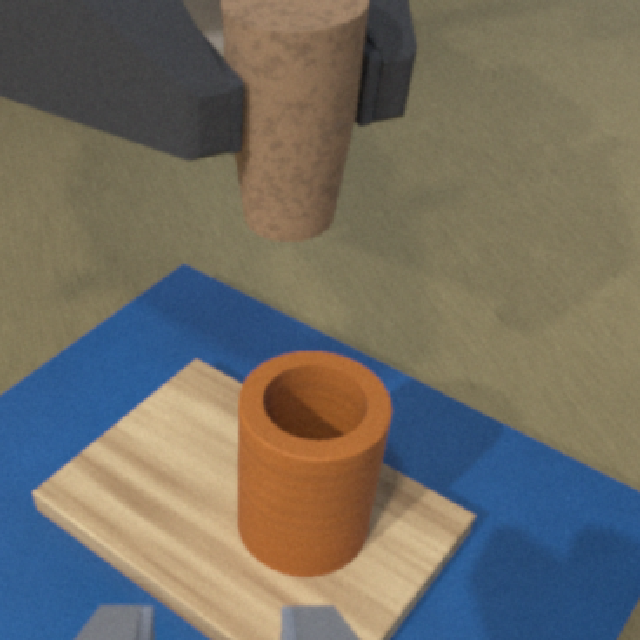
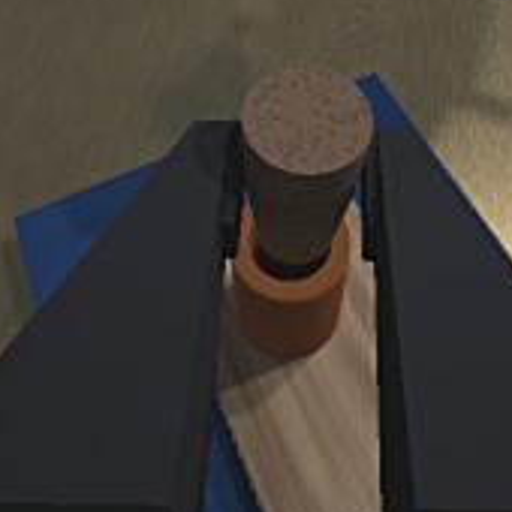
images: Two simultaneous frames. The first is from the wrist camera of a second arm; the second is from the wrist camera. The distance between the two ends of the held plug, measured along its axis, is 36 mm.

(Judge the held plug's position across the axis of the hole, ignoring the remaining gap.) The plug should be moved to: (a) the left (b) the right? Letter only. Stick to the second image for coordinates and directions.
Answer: a
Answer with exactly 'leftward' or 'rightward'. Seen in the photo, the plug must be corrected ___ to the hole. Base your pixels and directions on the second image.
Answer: leftward
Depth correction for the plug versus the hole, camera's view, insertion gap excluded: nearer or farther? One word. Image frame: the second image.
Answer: farther
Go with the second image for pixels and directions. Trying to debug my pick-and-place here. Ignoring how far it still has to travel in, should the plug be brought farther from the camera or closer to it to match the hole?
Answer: Farther
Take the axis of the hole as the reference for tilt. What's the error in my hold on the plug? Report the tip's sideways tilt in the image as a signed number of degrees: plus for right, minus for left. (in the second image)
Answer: -2°
